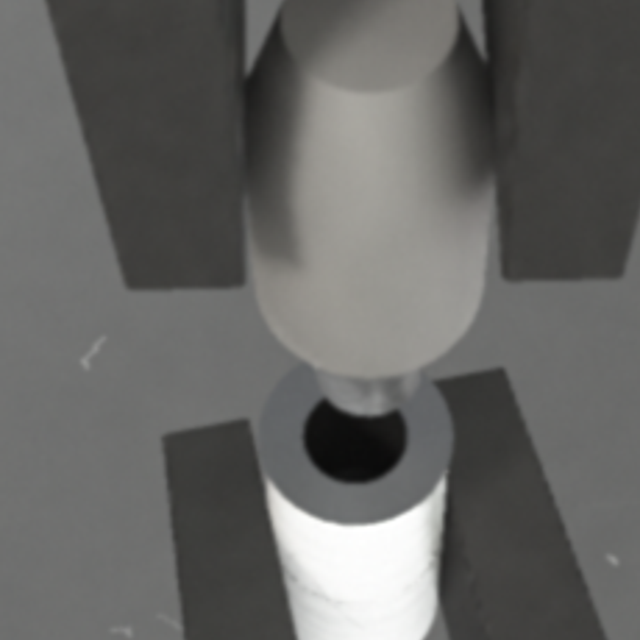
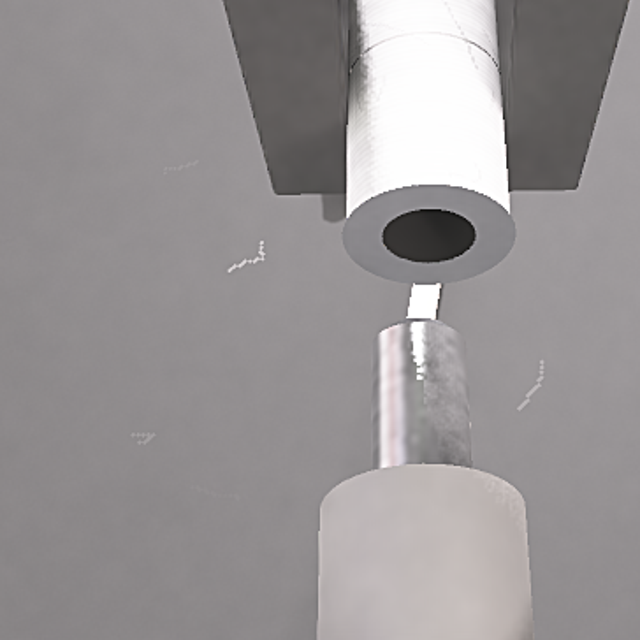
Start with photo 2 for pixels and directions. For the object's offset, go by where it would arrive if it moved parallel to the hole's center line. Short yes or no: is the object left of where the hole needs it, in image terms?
Yes
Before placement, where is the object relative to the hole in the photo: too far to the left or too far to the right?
It's too far to the left.
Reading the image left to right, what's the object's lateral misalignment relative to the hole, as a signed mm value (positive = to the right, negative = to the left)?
-0.8 mm
